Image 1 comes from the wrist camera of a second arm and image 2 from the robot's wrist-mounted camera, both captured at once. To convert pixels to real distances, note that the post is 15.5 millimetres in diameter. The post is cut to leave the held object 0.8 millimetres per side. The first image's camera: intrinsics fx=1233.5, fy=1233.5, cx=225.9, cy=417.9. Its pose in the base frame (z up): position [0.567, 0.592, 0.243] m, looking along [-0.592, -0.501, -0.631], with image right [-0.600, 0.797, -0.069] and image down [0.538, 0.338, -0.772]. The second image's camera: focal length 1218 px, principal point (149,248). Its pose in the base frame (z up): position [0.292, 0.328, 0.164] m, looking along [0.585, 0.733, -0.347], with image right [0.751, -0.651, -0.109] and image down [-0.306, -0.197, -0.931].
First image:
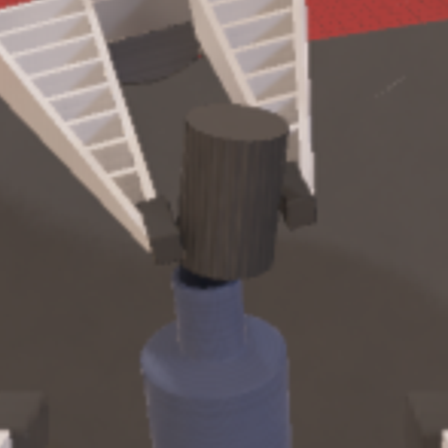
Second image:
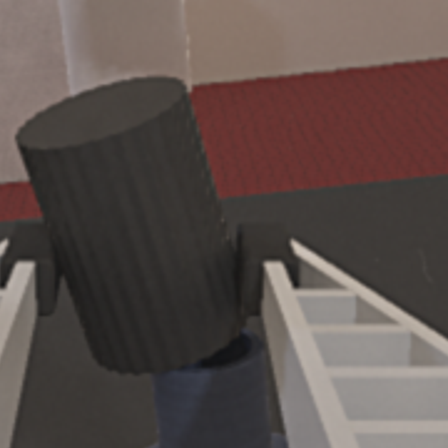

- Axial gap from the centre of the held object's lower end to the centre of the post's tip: 0.33 cm
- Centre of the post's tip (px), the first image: (206,273)
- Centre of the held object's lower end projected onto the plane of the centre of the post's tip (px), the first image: (225,269)
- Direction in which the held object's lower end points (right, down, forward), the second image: [0.28, 0.87, 0.40]
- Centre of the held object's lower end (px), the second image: (170,328)
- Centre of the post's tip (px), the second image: (205,347)
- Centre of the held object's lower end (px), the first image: (224,257)
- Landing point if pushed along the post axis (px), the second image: (173,350)
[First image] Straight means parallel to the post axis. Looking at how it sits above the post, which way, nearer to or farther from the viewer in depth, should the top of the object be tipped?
Toward the viewer
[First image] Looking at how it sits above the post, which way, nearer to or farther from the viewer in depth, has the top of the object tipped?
Away from the viewer
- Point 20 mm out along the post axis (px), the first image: (198,193)
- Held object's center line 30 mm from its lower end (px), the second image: (103,120)
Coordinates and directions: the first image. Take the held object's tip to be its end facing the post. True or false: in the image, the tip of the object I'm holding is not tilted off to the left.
False
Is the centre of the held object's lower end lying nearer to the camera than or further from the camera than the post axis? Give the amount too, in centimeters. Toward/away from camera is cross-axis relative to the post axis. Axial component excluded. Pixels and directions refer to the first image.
Further, 0.07 cm
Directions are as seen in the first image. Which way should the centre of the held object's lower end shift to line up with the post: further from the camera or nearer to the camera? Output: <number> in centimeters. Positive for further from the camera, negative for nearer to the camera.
-0.07
